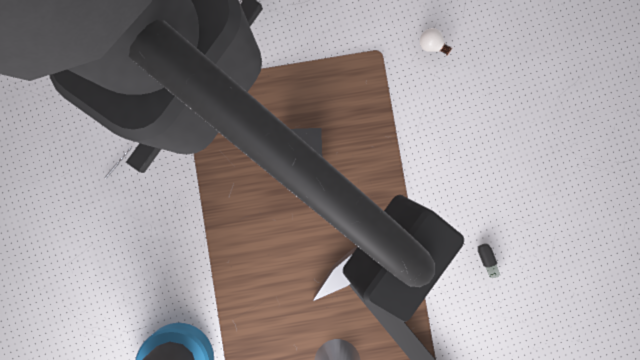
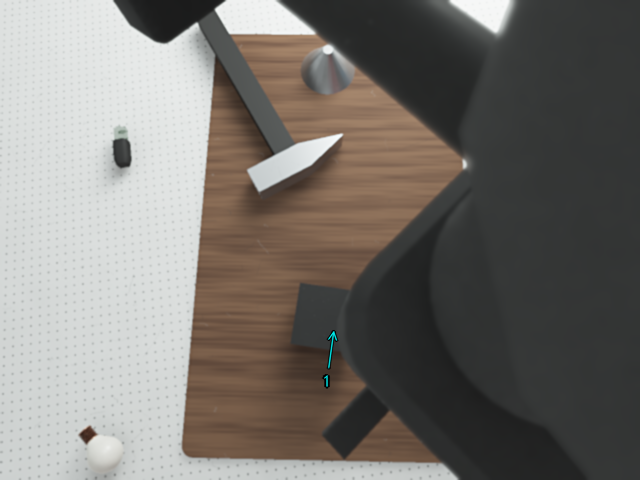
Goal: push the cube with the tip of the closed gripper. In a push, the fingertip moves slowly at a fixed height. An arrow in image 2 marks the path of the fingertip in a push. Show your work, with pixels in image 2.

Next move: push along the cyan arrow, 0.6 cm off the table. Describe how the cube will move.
Center of mass: (325, 318)
Path: (328, 367) to (333, 331)
Looking along the push, its line passes 0.9 cm right of the center of mass.
Pushing on the right turns it counterclockwise.
Answer: It slides, and turns counterclockwise by about 20° (seen from above).
